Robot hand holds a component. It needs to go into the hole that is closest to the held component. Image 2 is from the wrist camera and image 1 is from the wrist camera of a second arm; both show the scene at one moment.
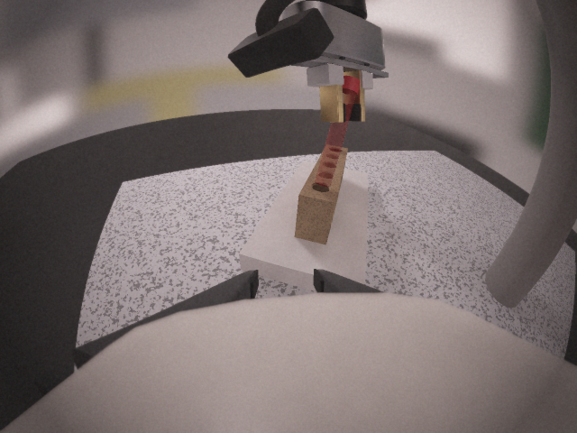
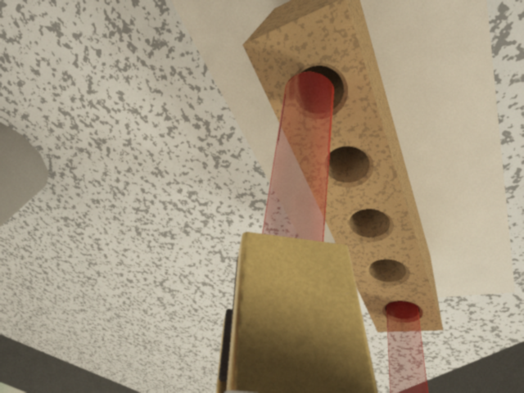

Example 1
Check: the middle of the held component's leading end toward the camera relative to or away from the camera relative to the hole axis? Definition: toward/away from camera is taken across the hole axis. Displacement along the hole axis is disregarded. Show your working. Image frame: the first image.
The first image: tip at (322, 184), hole at (321, 187)
The second image: tip at (309, 89), hole at (317, 92)
Let g be the gap along the axis, d the offset away from the first image's camera, and s the offset to the right in the first image
s ≈ 0.6 mm
In the first image it looks 2.1 mm out along the axis: 0.89 g + 0.46 d = 2.1
In the second image it looks -2.8 mm across the axis (right is positive): 0.65 d - 0.76 s = -2.8
Solving: g = 4.2 mm, d = -3.6 mm
Answer: toward

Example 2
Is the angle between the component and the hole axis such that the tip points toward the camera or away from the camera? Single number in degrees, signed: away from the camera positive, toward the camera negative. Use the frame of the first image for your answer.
-20

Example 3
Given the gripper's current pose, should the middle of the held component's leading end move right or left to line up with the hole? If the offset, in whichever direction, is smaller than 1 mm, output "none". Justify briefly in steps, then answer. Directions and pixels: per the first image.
Tip at (322, 184), hole at (321, 187)
Gap along the axis ≈ 4.2 mm
Pushed straight in, it lands at (321, 188)
Its miss has a component of 0.7 px right
Scale that way ≈ 1.07 px/mm
Offset = 0.7 / 1.07 = 0.7 mm
Answer: none

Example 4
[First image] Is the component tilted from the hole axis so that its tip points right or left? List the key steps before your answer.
Tip at (322, 184)
50 mm back along its center line: (337, 132)
If it were straight, that would be at (329, 132)
The difference has a component of 7.8 px right
At about 1.16 px/mm, that's 7.8 / 1.16 = 6.7 mm
Its rear end leans asin(6.7 / 50) = 8° that way, so its tip points left
Answer: left
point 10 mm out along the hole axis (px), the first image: (322, 177)
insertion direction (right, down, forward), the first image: [-0.06, 0.82, 0.57]
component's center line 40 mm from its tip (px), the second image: (296, 203)
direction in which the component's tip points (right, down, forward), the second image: [0.15, -0.87, 0.47]
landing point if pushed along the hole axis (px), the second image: (311, 83)

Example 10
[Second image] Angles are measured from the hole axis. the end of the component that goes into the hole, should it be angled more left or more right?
right

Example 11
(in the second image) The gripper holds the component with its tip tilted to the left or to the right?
The tip is tilted to the left.
